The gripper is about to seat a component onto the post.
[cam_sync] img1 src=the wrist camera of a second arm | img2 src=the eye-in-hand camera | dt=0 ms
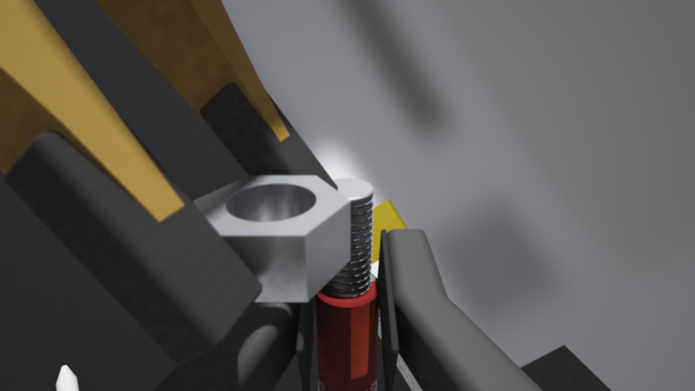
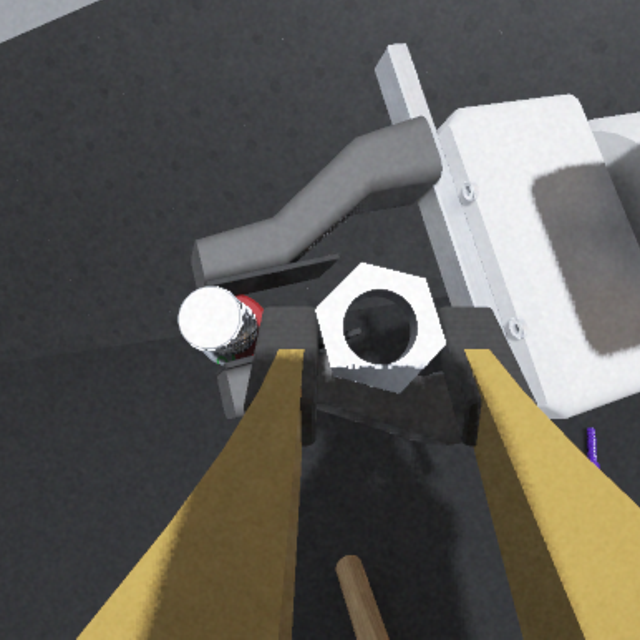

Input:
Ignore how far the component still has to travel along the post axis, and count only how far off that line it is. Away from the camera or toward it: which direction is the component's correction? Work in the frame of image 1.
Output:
Away from the camera.
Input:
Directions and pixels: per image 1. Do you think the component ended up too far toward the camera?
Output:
Yes
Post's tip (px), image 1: (347, 187)
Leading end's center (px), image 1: (277, 261)
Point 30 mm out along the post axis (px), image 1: (347, 40)
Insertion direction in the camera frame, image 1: [0.00, 0.91, 0.42]
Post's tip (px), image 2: (209, 317)
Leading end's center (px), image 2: (375, 331)
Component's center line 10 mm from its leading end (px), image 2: (380, 326)
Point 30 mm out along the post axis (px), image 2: (164, 294)
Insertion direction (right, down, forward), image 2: [0.00, 0.24, 0.97]
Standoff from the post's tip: 0.2 mm
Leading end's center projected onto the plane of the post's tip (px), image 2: (375, 331)
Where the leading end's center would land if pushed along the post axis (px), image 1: (277, 262)
